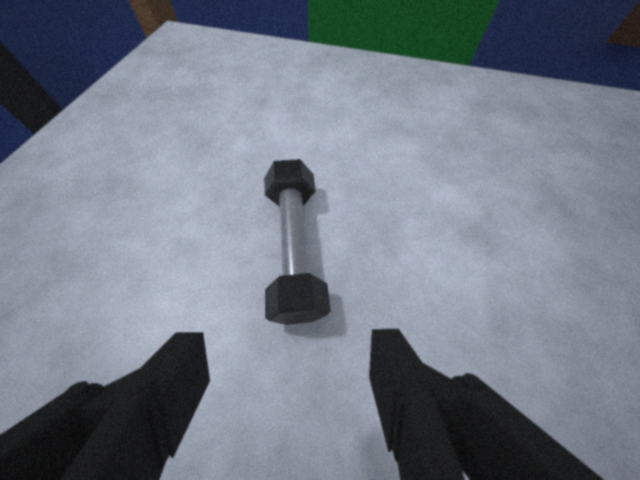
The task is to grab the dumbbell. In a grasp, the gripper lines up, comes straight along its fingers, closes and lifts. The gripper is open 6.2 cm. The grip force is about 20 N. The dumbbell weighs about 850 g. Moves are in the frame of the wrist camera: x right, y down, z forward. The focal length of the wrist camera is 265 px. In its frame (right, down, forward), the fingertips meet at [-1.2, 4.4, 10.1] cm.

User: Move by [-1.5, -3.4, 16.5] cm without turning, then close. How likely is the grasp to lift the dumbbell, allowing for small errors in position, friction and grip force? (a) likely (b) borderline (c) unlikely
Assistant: a

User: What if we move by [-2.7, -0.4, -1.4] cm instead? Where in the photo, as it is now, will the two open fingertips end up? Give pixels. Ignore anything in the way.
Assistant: [108, 362] and [297, 359]

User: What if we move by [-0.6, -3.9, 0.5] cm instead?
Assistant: [198, 252] and [353, 250]

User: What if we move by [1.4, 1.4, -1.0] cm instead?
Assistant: [236, 411] and [416, 407]

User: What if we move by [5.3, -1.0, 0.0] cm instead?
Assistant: [345, 330] and [506, 327]
